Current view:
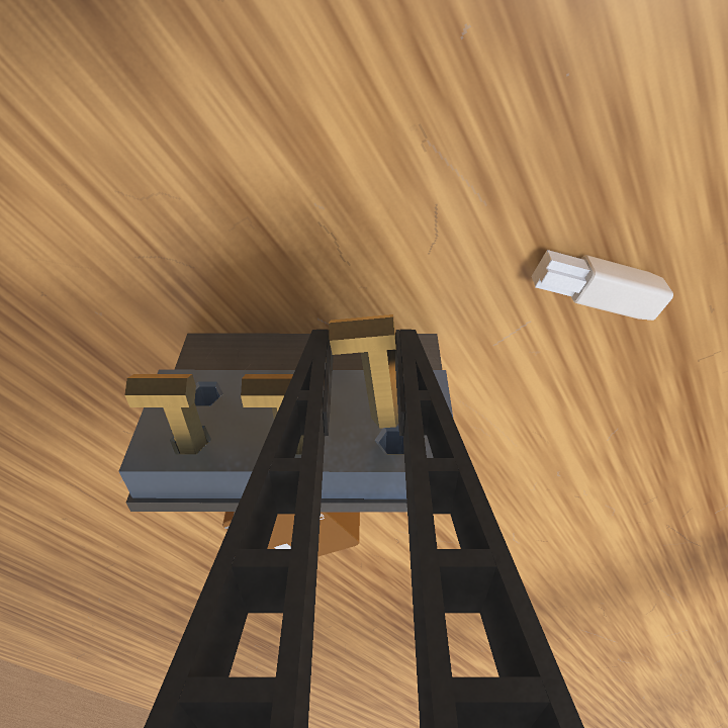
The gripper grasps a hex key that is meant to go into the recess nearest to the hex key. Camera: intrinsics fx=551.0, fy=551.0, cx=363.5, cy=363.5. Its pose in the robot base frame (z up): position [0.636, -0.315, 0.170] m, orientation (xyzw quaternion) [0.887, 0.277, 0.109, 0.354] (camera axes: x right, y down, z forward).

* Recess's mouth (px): (395, 440)
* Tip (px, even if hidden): (387, 418)
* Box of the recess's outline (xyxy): [379, 428, 411, 451]
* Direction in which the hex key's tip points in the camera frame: [0.12, 0.73, 0.68]
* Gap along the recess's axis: 7.7 mm
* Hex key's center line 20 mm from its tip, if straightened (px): (389, 369)
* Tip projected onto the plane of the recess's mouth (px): (386, 434)

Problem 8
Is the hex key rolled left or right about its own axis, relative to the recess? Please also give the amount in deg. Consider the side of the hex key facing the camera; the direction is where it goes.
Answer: 0°

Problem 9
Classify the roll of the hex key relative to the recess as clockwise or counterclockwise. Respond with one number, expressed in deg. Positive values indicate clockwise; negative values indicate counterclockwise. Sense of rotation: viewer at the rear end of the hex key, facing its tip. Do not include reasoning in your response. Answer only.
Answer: 0

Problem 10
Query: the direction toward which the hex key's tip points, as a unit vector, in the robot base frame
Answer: [0.66, -0.75, 0.01]

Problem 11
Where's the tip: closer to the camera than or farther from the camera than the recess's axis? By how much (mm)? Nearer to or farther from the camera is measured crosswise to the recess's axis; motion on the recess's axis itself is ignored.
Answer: 1.8 mm farther

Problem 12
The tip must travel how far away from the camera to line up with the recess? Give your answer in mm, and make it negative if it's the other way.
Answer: -1.8

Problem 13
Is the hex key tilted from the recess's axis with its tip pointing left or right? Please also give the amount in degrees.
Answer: 7° right

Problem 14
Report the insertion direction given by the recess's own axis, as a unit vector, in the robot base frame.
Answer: [0.57, -0.82, 0.00]

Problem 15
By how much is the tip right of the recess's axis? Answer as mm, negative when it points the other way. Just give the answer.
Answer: -2.8

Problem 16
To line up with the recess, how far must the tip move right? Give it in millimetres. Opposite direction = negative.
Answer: +2.8

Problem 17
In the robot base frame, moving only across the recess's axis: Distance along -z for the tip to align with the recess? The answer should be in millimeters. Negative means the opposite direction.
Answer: -2.0
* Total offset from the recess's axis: 3.3 mm
